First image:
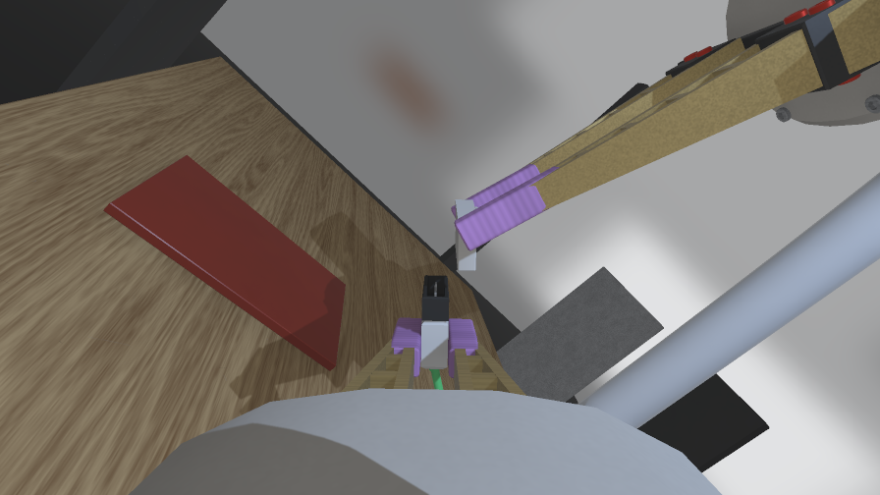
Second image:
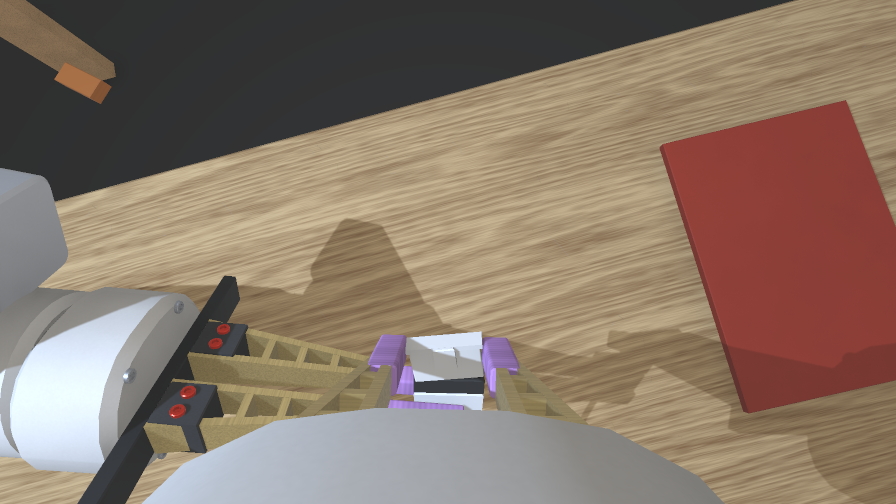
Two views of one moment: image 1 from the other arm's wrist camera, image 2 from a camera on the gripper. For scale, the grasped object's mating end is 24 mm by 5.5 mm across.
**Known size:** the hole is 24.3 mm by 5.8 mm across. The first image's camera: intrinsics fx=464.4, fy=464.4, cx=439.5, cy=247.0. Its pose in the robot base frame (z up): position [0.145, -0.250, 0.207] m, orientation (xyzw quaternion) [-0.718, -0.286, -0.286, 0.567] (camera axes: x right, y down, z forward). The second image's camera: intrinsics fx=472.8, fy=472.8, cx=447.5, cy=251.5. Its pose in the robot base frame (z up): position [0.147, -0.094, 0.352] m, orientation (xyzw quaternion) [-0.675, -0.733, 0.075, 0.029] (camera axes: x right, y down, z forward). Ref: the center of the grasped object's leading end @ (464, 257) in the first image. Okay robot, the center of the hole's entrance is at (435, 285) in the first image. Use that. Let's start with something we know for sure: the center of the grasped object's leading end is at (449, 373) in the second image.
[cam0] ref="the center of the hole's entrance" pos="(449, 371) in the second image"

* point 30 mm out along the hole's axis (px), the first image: (437, 194)
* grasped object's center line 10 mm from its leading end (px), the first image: (465, 228)
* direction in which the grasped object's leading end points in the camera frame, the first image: [-0.01, 0.94, 0.34]
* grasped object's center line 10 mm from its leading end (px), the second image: (445, 353)
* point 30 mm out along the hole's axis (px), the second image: (451, 313)
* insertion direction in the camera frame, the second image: [-0.02, 0.82, 0.58]
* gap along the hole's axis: 10 mm
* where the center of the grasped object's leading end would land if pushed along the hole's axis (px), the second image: (448, 391)
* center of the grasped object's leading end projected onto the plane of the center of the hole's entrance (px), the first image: (463, 285)
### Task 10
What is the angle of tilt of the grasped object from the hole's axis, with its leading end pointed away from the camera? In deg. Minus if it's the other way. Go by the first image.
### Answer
9
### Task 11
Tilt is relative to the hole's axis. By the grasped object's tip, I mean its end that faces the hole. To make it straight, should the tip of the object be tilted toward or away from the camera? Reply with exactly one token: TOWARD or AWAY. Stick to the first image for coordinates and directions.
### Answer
TOWARD
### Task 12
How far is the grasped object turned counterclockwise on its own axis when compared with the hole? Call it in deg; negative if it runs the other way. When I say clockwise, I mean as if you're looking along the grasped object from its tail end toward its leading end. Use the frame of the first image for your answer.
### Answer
0
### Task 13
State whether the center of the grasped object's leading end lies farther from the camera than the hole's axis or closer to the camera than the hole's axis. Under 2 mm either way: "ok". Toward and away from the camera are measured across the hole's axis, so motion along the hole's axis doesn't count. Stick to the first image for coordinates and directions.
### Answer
ok
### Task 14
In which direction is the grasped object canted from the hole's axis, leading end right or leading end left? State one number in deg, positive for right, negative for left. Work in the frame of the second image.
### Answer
8
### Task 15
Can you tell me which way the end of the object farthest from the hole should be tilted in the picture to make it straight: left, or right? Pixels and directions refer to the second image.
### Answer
Right
